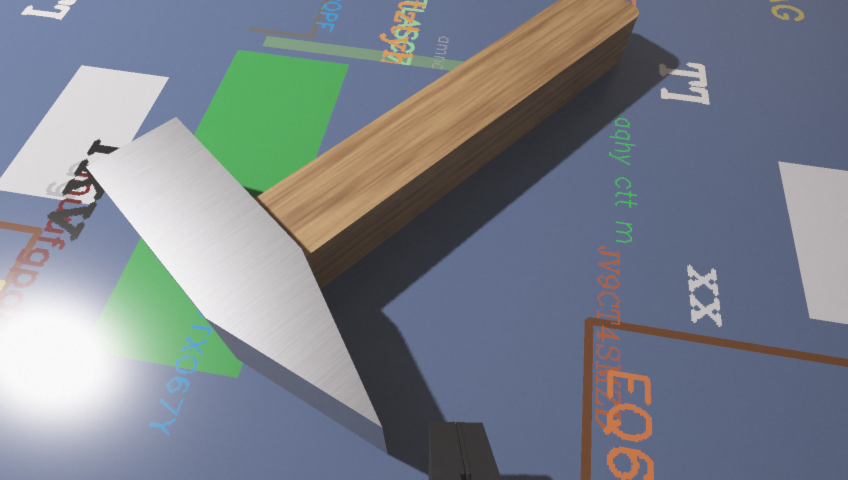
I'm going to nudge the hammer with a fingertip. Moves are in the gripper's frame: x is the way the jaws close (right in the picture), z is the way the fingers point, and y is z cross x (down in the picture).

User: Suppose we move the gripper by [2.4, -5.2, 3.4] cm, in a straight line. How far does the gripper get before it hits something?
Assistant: All the way

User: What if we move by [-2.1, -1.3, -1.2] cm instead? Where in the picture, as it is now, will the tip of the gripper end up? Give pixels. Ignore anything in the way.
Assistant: [368, 426]
